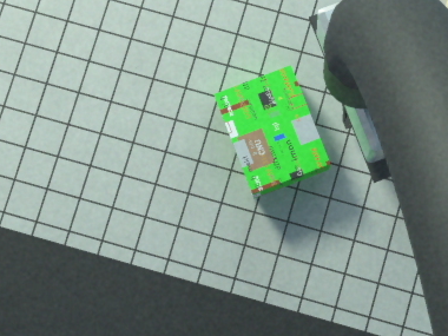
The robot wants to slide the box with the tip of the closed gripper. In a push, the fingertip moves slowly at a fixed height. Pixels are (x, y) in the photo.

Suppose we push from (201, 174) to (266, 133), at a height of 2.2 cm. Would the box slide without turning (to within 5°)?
Yes.
